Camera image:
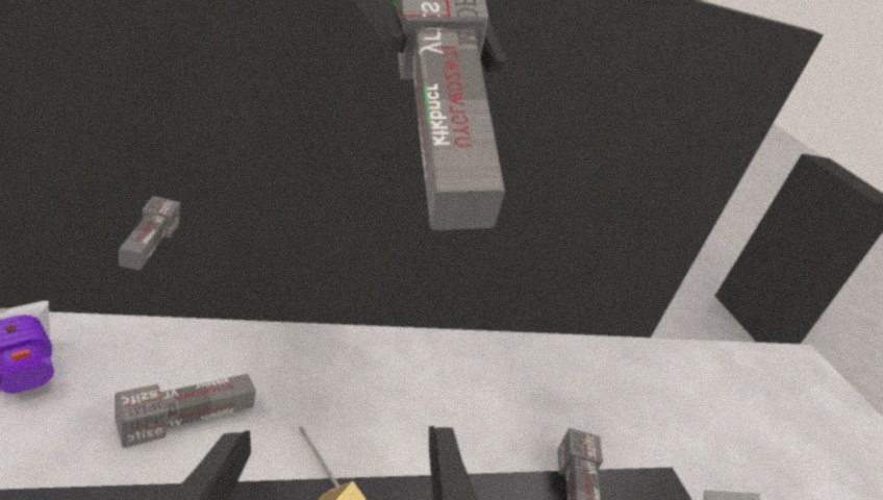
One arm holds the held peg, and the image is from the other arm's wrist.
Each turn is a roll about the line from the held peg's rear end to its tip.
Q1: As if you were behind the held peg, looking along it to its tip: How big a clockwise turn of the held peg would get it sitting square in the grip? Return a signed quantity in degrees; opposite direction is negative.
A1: -16
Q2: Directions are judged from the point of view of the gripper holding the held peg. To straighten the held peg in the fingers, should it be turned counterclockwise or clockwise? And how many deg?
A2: 16° counterclockwise
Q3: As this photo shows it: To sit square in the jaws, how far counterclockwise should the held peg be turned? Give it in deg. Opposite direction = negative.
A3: -16
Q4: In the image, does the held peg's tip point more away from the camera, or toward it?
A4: Toward
